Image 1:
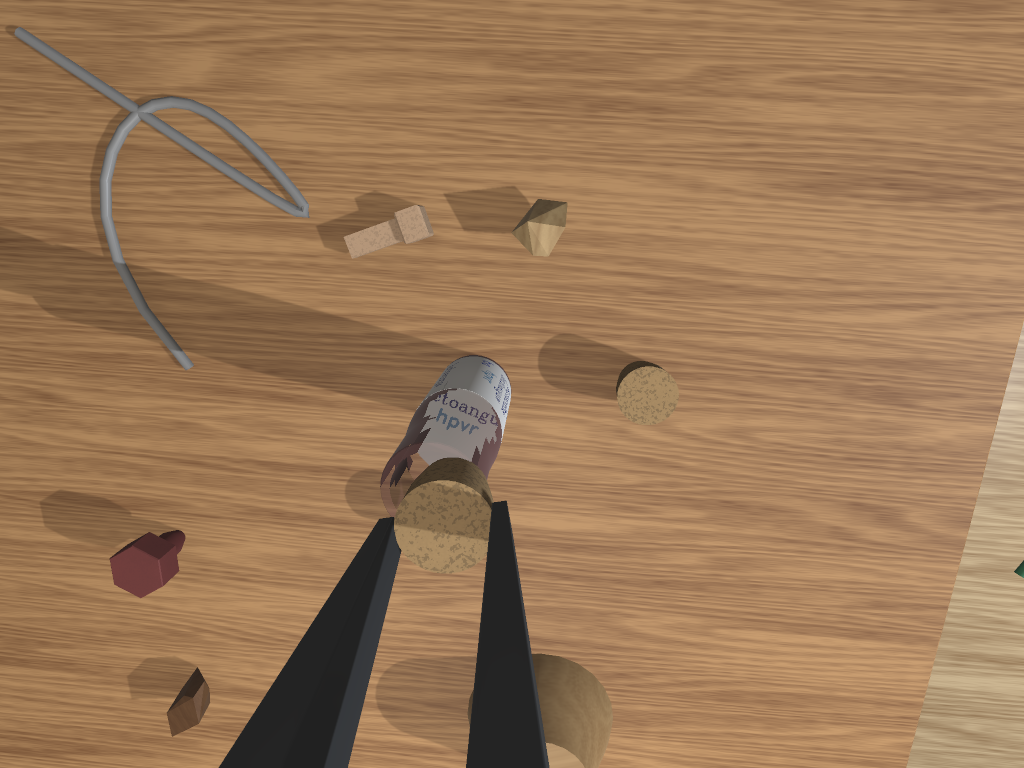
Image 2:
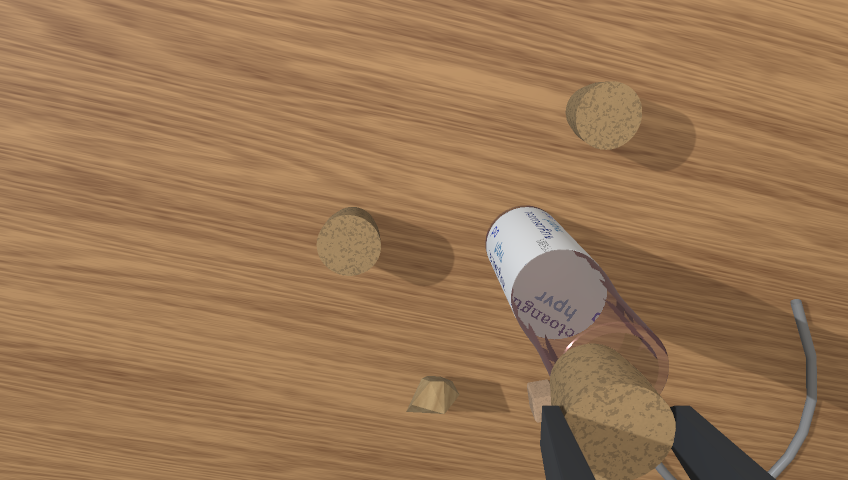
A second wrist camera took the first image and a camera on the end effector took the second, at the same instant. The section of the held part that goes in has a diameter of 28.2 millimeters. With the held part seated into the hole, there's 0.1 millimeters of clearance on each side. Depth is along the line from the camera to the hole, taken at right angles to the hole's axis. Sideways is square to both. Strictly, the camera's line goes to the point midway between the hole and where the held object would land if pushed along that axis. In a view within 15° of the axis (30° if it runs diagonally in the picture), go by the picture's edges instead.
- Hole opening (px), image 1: [431, 490]
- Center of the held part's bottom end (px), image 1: [453, 490]
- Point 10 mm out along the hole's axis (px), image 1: [425, 503]
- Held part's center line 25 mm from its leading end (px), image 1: [445, 524]
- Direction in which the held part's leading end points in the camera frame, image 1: [0.00, -0.24, 0.97]
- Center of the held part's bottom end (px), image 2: [589, 378]
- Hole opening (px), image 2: [612, 374]
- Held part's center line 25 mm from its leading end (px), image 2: [614, 429]
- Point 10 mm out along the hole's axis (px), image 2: [625, 392]
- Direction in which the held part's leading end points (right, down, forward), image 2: [0.01, -0.30, 0.95]
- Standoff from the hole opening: 2.1 mm
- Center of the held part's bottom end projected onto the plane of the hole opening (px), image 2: [587, 375]
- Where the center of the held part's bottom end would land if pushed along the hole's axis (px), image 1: [454, 487]

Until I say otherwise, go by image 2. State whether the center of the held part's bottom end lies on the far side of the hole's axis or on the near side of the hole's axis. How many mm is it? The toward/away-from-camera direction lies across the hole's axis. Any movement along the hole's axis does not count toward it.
Near side, 4.4 mm

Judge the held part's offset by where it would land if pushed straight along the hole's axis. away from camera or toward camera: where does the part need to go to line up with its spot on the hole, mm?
away from camera, 4.4 mm

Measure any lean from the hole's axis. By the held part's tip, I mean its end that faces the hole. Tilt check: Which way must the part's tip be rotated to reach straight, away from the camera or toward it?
The tip must be rotated 2° toward the camera.

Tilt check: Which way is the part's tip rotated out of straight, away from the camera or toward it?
The tip is rotated 2° away from the camera.

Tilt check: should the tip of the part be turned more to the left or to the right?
left

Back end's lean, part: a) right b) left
b
